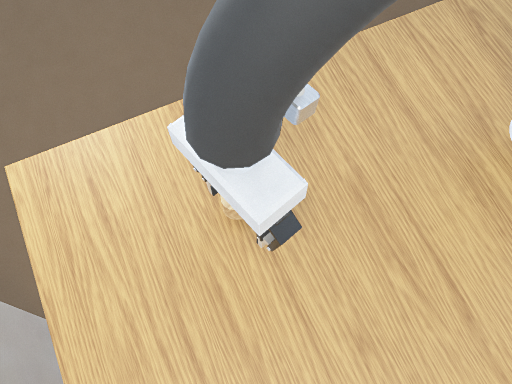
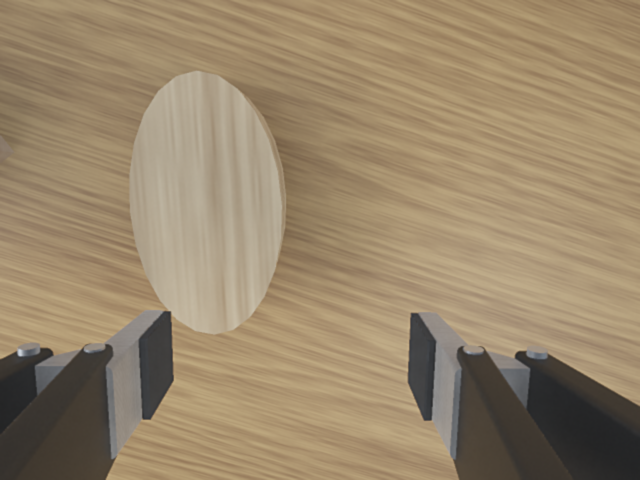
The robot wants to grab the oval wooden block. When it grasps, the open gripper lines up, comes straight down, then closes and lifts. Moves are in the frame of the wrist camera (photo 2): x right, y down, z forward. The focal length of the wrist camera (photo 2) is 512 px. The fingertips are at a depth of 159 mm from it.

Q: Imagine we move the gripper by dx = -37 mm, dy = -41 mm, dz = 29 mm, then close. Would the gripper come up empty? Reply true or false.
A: false

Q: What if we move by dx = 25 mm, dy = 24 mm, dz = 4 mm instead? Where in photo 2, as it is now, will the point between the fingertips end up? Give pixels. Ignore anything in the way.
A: (371, 418)

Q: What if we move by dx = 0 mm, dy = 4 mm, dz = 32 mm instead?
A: (296, 339)
